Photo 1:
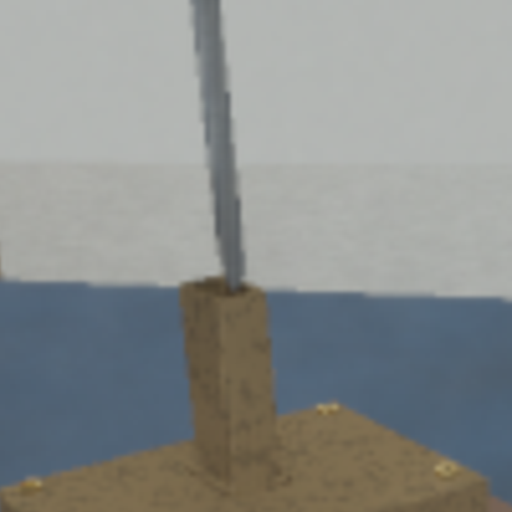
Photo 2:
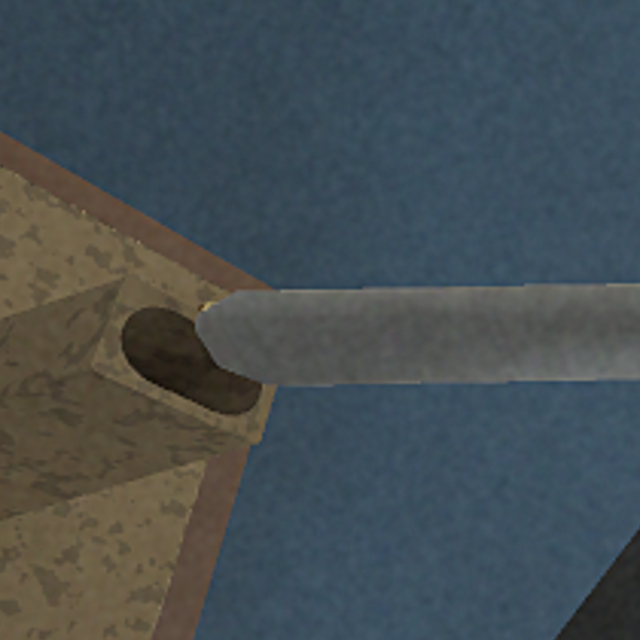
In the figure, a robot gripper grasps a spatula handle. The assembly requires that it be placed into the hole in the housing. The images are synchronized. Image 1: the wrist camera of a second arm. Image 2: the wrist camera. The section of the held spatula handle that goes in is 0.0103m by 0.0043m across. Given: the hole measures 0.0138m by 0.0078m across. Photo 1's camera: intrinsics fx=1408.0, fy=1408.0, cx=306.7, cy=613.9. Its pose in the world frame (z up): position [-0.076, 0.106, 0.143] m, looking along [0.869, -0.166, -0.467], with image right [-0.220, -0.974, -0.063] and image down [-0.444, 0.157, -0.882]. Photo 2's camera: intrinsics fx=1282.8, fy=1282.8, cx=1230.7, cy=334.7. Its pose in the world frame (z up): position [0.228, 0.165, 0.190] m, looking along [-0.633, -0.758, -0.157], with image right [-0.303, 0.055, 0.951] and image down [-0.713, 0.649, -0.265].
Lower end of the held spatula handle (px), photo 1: [234, 279]
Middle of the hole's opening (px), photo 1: [221, 287]
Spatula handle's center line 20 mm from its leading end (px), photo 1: [223, 178]
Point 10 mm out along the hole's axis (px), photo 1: [216, 232]
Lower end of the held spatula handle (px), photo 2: [215, 339]
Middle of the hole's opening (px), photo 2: [195, 362]
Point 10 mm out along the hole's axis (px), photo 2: [283, 334]
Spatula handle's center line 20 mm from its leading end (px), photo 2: [420, 336]
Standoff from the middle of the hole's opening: 1.0 mm
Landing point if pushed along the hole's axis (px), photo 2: [206, 342]
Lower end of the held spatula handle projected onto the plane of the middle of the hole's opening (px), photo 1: [234, 285]
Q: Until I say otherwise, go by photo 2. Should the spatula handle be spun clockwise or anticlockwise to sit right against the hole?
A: anticlockwise
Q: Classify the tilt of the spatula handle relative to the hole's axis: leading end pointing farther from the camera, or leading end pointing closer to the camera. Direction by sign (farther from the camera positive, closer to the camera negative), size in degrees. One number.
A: -4
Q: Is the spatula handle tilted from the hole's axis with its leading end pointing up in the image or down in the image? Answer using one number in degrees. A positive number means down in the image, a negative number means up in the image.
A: -16
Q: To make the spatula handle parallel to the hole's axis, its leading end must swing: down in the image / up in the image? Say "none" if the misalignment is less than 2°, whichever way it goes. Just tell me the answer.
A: Down
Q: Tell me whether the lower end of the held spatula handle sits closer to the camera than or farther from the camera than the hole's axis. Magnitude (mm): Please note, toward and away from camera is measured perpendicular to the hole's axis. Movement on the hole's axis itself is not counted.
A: 2.0 mm farther
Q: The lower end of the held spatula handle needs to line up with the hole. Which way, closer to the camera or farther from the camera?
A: Closer
